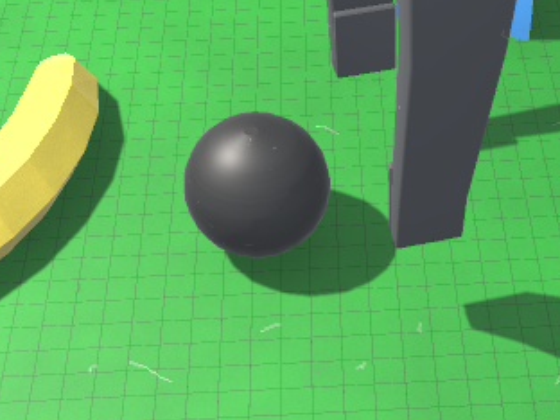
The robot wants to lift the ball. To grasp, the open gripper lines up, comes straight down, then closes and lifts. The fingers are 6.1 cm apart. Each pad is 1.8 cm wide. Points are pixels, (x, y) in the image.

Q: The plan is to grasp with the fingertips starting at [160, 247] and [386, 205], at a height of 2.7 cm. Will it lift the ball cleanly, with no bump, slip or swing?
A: No
